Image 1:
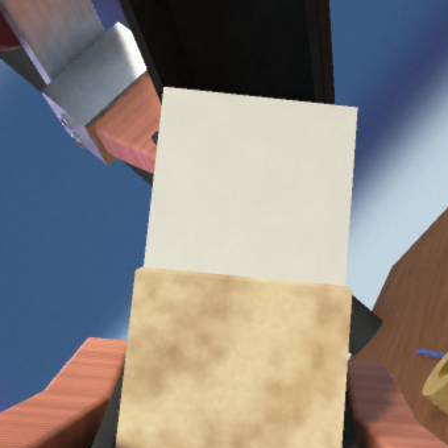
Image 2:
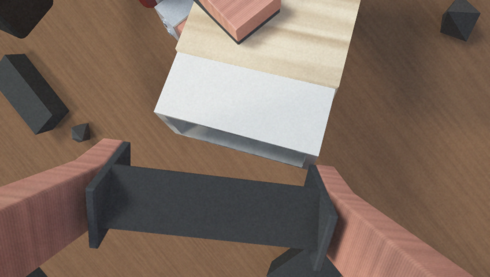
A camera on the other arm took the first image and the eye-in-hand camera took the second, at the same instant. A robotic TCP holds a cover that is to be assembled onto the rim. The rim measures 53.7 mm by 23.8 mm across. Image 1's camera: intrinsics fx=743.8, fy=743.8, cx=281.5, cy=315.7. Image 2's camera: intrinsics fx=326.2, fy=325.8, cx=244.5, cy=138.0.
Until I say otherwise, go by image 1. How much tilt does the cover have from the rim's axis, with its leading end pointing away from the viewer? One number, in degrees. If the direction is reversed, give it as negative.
-11
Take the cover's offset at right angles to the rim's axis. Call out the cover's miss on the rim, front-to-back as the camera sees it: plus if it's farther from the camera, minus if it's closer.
-1.1 mm
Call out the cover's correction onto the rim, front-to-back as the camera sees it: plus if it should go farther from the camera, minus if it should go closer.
+1.1 mm
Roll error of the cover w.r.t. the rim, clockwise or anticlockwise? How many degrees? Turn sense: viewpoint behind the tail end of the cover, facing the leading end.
clockwise, 11°
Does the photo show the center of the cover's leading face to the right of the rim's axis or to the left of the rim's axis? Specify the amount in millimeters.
left, 4.5 mm
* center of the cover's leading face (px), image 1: (234, 75)
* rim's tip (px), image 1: (254, 171)
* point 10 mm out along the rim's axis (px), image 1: (260, 111)
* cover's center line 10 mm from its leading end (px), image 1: (240, 25)
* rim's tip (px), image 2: (236, 143)
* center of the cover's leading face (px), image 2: (217, 182)
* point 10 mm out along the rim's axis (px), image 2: (228, 170)
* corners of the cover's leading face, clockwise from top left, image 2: (112, 163), (320, 188), (295, 196), (136, 177)
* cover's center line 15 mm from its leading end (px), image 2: (211, 230)
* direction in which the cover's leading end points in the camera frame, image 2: [0.10, -0.96, 0.26]
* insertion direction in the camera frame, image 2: [0.29, -0.93, 0.24]
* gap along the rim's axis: 15.1 mm
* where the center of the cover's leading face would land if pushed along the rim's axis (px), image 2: (232, 138)
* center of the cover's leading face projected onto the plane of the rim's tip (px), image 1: (226, 166)
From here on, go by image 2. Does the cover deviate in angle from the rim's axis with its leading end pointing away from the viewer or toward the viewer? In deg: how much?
away, 2°
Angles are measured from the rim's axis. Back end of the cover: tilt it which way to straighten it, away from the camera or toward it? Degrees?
Away from the camera, 2°
